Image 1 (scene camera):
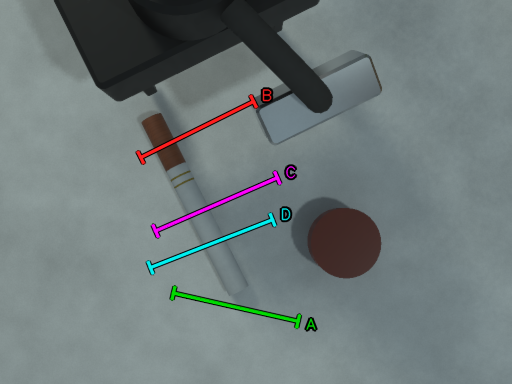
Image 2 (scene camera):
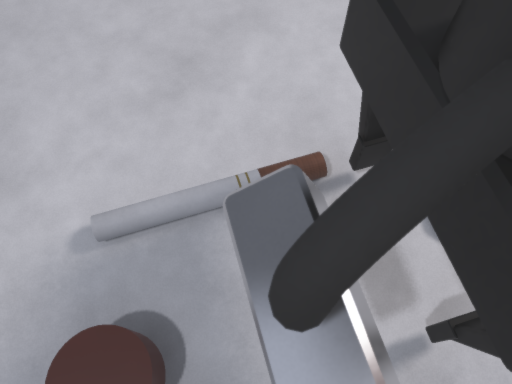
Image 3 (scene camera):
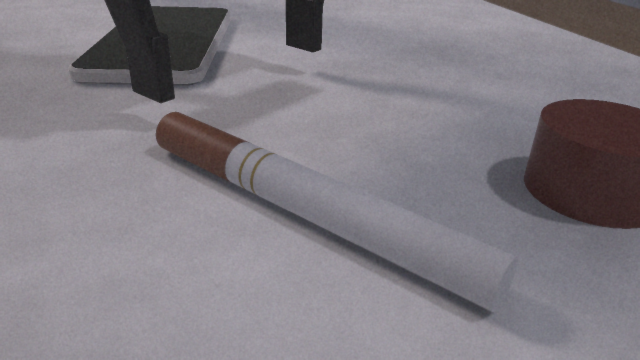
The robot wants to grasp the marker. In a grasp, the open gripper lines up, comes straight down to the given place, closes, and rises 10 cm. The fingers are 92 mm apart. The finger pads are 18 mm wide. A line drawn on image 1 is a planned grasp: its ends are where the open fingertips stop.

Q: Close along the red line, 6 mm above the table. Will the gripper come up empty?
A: No.
